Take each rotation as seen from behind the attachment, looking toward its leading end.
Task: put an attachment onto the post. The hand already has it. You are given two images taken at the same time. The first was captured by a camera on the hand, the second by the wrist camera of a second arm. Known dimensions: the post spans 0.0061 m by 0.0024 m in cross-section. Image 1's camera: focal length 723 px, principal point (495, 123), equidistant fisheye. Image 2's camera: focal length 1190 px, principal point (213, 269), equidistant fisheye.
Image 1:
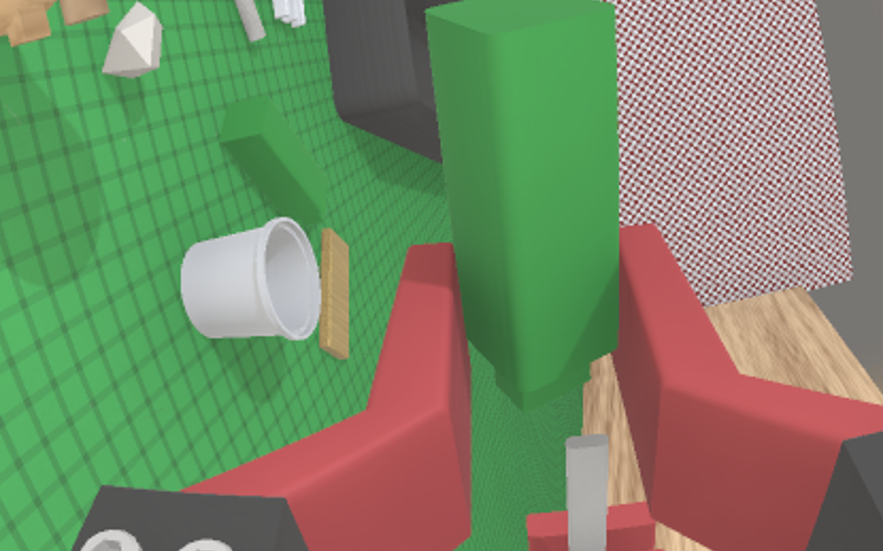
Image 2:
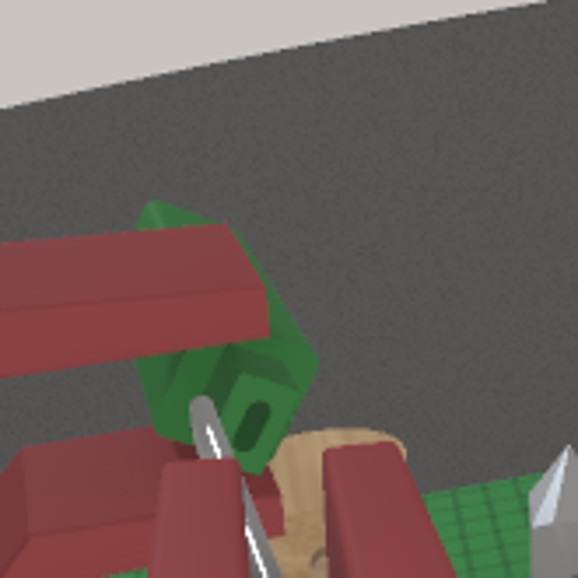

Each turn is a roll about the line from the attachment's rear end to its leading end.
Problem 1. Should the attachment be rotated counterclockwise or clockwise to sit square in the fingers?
clockwise
